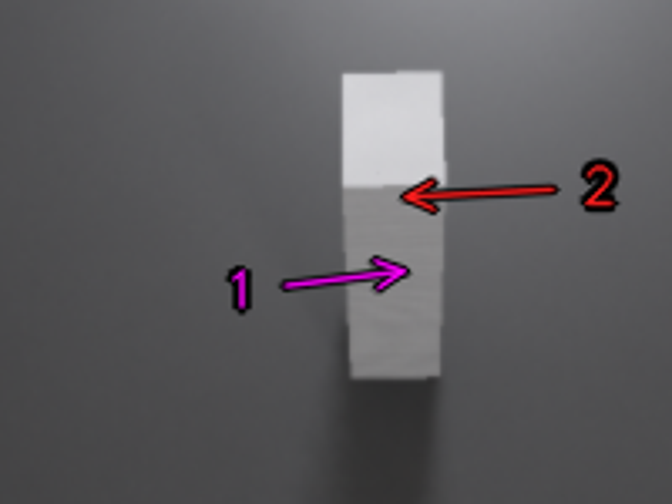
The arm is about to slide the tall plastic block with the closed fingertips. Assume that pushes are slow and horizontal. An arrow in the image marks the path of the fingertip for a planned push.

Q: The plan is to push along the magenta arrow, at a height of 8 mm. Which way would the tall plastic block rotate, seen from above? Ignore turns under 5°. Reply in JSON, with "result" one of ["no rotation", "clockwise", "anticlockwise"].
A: {"result": "clockwise"}
